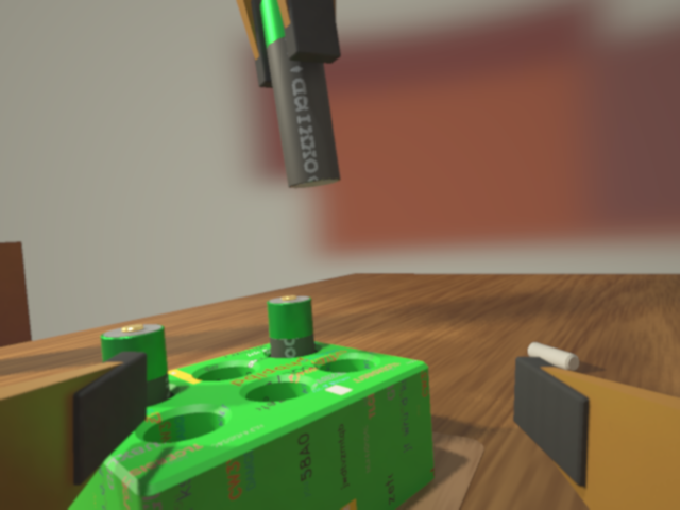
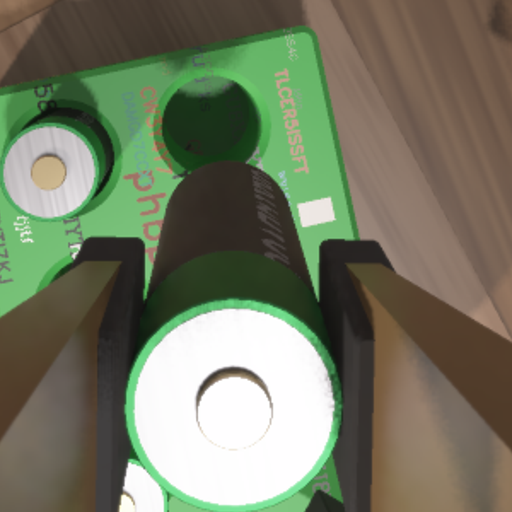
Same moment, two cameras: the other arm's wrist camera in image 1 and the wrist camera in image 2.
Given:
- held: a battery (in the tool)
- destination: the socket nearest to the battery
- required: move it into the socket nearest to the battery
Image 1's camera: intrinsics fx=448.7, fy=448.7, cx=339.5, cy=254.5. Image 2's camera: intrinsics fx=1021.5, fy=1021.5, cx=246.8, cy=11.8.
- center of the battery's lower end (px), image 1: [314, 184]
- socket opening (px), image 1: [347, 362]
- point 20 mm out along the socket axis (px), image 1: [343, 314]
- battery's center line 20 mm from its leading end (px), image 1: [307, 133]
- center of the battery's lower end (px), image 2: [228, 224]
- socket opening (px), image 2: [212, 126]
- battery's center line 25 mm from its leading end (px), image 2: [229, 268]
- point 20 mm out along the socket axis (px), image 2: [215, 134]
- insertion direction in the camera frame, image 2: [-0.07, 0.03, 1.00]
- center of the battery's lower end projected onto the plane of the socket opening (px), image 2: [213, 168]
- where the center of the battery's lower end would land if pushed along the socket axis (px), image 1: [327, 367]

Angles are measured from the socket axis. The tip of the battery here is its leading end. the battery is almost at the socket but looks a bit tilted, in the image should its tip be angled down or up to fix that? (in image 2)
its tip should be angled down.

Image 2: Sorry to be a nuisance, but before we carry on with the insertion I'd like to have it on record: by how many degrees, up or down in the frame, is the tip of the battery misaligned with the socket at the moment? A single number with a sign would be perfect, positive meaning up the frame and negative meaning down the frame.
+4.1°

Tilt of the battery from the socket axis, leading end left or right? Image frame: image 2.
right

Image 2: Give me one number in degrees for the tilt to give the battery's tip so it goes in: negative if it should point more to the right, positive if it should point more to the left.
+2.3°

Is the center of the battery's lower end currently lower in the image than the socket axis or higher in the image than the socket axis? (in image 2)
lower

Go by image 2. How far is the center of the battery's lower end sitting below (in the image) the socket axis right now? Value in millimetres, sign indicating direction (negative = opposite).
10

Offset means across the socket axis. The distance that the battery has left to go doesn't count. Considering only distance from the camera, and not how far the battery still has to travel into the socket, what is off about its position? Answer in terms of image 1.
It is too close to the camera

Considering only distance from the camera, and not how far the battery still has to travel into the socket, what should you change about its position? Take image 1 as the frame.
Move it farther from the camera
